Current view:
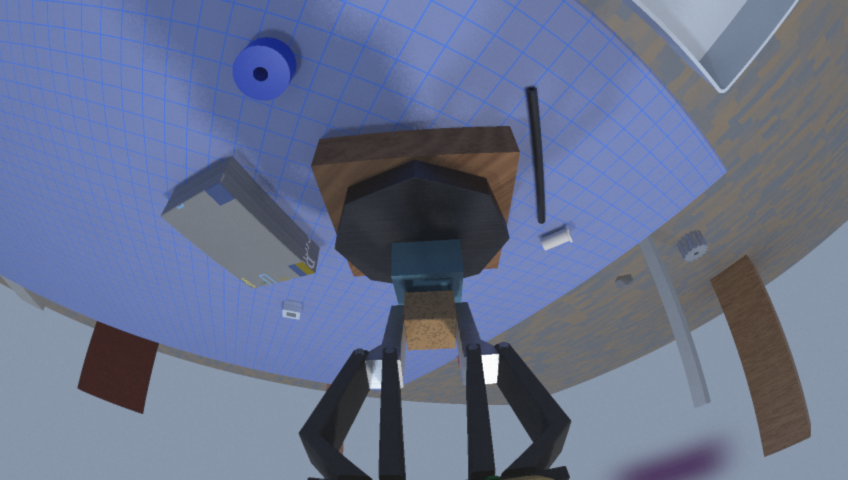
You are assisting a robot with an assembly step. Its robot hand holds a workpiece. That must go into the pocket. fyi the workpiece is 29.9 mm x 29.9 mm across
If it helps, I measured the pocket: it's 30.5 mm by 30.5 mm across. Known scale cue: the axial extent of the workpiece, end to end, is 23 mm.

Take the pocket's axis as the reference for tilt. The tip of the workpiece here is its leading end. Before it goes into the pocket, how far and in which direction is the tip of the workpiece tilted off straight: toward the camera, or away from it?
16° away from the camera
